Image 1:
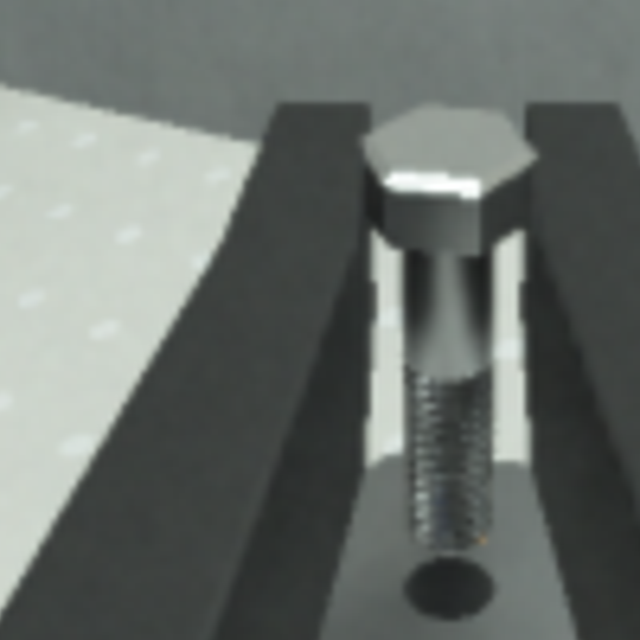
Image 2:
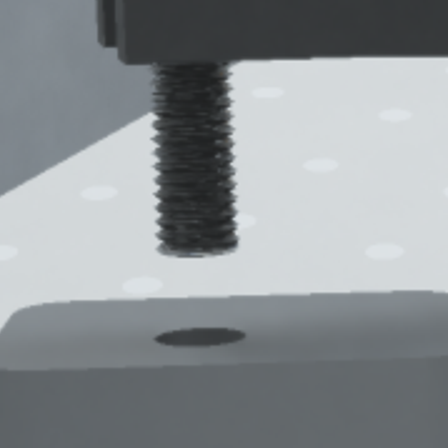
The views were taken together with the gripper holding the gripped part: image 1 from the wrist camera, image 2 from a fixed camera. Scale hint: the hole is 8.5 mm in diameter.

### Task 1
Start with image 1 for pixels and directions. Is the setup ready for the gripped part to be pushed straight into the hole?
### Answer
Yes. It's lined up and straight, so slide it straight in.
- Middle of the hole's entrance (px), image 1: (449, 587)
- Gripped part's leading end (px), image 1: (449, 526)
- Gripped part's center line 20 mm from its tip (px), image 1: (448, 353)
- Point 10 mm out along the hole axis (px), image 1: (449, 511)
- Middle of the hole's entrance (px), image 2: (200, 337)
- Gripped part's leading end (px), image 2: (198, 250)
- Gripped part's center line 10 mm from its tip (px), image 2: (193, 143)
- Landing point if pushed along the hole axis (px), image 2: (201, 336)
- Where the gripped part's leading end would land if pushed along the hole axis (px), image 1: (449, 588)
